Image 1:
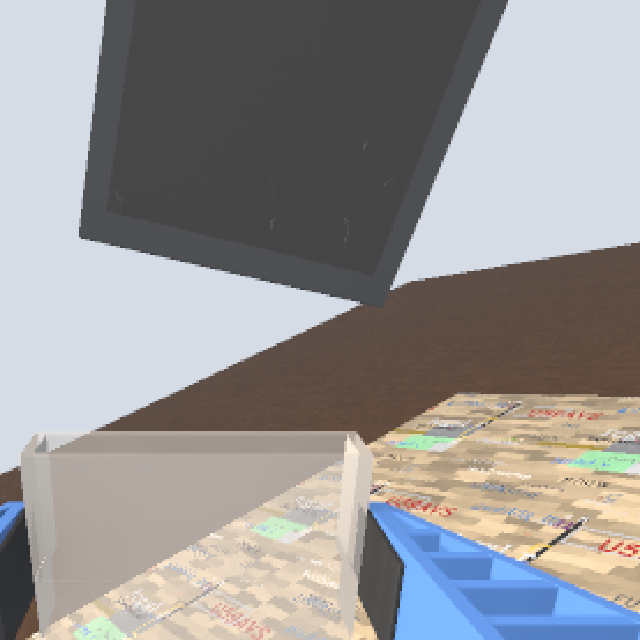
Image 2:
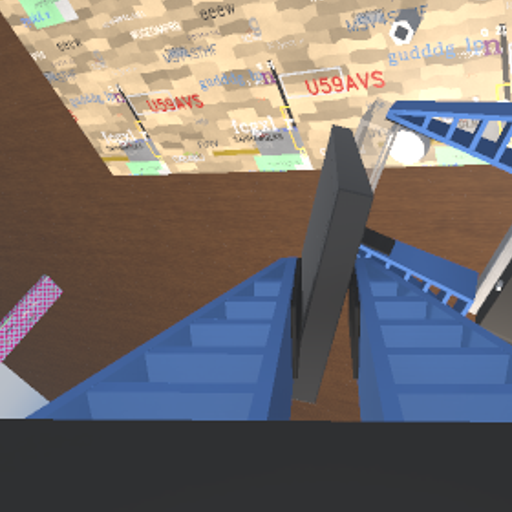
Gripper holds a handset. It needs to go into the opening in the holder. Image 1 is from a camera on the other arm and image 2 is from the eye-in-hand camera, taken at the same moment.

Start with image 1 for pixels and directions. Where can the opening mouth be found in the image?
(196, 443)
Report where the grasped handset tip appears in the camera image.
(234, 268)
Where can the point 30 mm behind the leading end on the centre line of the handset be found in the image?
(289, 60)
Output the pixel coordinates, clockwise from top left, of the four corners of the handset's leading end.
(80, 225), (370, 293), (382, 308), (77, 238)
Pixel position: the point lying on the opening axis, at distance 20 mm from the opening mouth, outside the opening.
(196, 329)
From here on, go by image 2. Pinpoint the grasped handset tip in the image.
(325, 192)
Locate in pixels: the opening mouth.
(353, 187)
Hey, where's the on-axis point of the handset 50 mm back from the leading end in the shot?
(325, 229)
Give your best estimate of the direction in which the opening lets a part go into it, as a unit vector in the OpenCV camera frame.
[0.29, -0.53, 0.80]
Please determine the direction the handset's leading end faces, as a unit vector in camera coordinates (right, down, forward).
[0.02, -0.41, 0.91]
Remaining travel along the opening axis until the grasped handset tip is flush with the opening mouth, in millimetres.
29 mm
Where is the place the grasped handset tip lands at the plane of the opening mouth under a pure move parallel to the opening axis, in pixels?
(342, 168)
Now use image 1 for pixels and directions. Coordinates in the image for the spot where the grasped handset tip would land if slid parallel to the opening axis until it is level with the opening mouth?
(230, 431)
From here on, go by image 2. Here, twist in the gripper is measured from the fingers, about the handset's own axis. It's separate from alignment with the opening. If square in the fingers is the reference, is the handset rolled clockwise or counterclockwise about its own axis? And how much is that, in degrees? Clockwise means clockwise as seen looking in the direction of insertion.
clockwise, 14°
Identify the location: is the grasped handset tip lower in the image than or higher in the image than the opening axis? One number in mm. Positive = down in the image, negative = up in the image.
-9
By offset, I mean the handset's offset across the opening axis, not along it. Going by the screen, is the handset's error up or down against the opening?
The error is up on the screen.
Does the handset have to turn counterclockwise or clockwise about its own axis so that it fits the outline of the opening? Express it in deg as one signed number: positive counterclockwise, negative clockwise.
-6
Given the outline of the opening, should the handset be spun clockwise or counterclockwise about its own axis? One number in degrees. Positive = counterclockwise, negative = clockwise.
-6
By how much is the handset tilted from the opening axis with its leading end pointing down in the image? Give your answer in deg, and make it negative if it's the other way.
9
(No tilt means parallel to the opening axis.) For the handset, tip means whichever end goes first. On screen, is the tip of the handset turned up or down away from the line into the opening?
down
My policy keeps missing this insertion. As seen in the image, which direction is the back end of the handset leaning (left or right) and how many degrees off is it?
Right, 15 degrees
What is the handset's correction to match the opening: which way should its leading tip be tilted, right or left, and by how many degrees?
Right, 15 degrees
